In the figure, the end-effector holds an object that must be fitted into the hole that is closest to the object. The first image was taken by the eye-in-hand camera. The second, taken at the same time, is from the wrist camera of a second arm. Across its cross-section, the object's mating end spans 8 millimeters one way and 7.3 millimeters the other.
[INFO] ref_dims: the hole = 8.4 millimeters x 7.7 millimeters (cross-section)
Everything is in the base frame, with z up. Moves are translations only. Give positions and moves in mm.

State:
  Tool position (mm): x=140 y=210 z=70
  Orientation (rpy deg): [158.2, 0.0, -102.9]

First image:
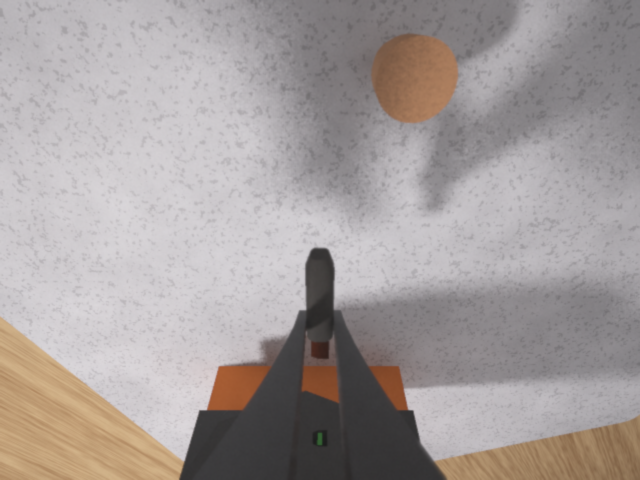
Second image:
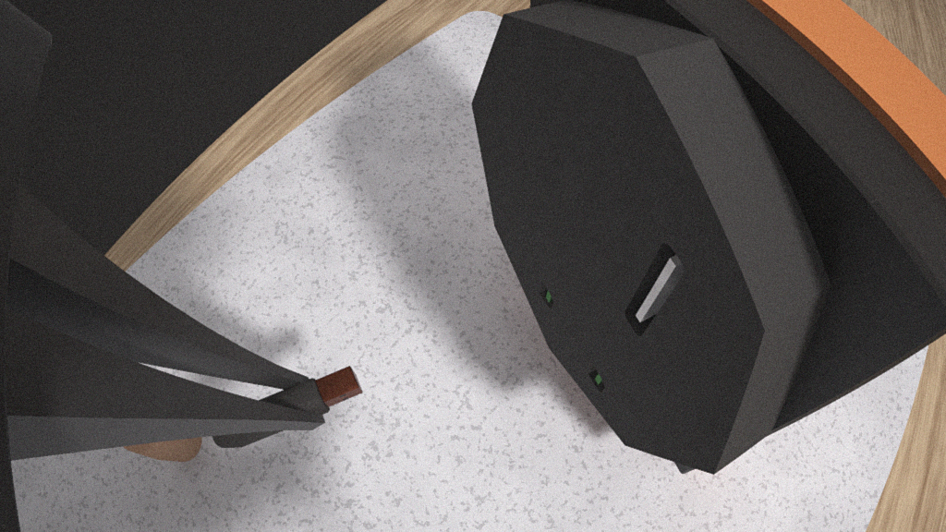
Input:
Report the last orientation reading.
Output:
[158.2, 0.0, -102.9]
